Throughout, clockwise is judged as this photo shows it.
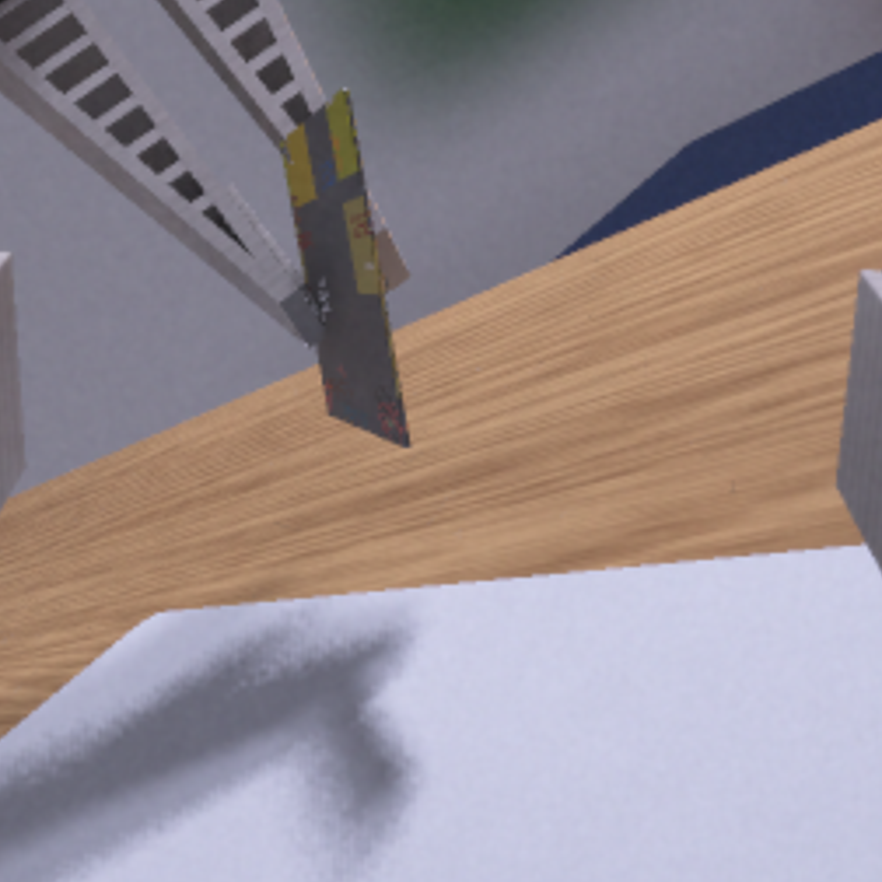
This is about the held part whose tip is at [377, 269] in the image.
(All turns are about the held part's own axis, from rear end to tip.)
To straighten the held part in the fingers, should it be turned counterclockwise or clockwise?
counterclockwise
